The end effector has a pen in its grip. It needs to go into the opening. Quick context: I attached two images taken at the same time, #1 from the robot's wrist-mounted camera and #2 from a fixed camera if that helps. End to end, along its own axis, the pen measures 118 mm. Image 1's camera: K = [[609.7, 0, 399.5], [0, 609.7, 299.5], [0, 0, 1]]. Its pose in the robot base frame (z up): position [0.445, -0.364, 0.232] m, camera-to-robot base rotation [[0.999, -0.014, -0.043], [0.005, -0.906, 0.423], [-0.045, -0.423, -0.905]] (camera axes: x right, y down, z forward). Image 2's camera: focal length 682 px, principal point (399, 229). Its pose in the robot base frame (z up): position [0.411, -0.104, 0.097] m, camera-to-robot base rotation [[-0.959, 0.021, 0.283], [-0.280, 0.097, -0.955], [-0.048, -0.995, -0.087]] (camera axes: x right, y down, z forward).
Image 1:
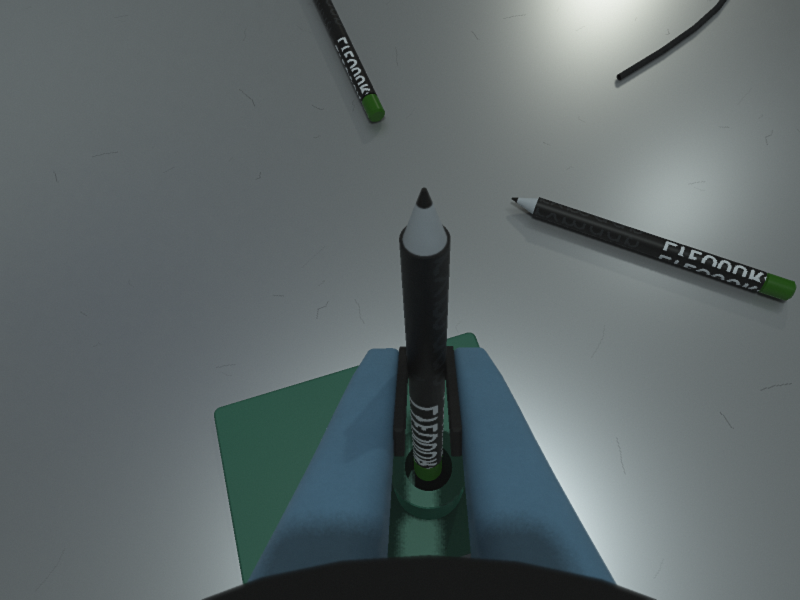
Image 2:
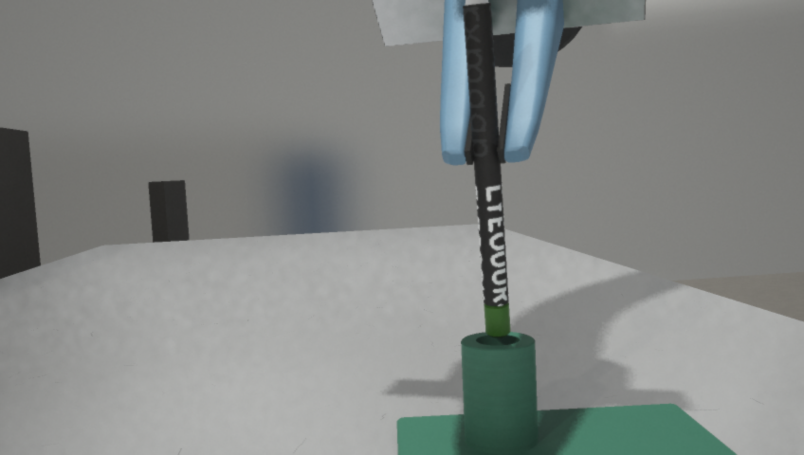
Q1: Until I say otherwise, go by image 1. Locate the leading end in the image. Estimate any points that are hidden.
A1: (428, 468)
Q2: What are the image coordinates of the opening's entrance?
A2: (428, 466)
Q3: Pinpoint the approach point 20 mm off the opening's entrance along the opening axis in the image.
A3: (428, 454)
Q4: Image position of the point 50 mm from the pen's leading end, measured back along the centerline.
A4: (426, 395)
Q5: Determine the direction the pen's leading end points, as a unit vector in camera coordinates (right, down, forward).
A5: [0.04, 0.58, 0.82]
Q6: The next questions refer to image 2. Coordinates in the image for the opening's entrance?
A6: (497, 339)
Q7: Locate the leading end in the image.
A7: (498, 334)
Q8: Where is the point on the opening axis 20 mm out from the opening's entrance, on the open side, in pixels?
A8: (495, 281)
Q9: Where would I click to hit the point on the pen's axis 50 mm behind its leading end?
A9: (488, 190)
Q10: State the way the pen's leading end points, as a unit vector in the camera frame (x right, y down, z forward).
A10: [0.10, 0.96, 0.25]
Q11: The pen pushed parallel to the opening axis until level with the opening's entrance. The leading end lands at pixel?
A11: (498, 339)
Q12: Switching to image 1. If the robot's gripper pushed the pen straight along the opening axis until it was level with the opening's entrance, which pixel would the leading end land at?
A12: (428, 469)
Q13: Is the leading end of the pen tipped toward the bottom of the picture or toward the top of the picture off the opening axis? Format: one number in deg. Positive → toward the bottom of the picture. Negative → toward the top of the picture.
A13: 10
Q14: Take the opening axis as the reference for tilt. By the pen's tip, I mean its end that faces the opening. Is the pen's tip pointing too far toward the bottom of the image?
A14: Yes
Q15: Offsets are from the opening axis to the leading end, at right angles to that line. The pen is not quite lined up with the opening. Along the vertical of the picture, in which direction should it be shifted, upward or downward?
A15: Upward
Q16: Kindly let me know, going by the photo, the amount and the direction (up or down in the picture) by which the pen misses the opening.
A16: Down, 0.9 mm
